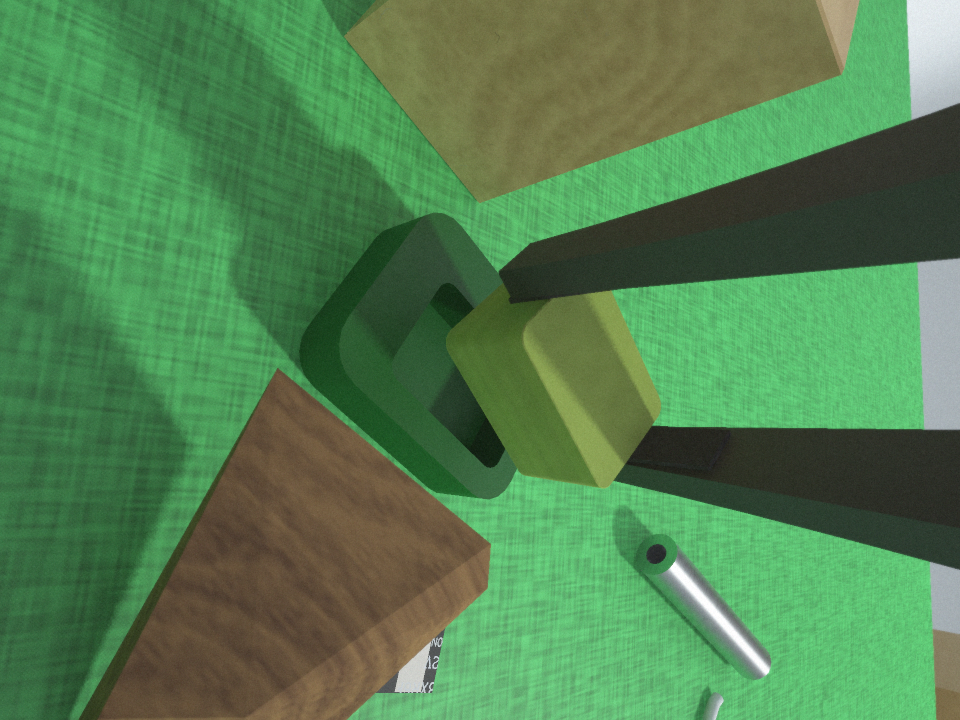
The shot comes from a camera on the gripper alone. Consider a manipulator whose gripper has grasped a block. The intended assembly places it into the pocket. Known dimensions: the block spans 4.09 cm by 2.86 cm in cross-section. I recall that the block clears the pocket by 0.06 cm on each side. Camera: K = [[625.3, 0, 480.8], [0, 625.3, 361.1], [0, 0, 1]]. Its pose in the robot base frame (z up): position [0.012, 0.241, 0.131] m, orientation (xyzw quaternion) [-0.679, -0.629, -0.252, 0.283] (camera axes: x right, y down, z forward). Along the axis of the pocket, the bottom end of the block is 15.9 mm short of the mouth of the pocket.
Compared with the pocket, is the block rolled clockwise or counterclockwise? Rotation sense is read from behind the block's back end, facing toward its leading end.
Clockwise
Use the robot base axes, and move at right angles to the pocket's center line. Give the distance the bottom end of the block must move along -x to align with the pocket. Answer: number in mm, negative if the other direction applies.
0
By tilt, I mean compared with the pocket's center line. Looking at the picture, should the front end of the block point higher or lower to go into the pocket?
lower
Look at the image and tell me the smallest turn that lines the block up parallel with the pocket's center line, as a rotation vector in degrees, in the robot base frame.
[-4, -2, 0]
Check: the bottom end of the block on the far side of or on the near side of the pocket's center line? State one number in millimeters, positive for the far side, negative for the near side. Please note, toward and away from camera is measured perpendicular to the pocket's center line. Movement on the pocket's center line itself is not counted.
+1
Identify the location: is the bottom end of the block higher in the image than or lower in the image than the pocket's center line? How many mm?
0 mm
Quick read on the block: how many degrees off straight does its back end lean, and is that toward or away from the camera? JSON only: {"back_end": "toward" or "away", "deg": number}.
{"back_end": "toward", "deg": 4}
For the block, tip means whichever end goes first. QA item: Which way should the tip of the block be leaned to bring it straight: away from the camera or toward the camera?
The tip should be leaned 4° toward the camera.
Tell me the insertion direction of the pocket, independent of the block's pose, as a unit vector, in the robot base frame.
[0.00, 0.00, -1.00]
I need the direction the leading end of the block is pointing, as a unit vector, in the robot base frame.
[-0.04, 0.06, -1.00]
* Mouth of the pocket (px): [470, 377]
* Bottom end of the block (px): [520, 375]
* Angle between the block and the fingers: 0°
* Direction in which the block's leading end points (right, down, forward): [-0.65, 0.02, 0.76]
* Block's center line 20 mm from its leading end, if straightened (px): [591, 370]
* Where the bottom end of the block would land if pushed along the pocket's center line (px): [474, 378]
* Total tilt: 4°
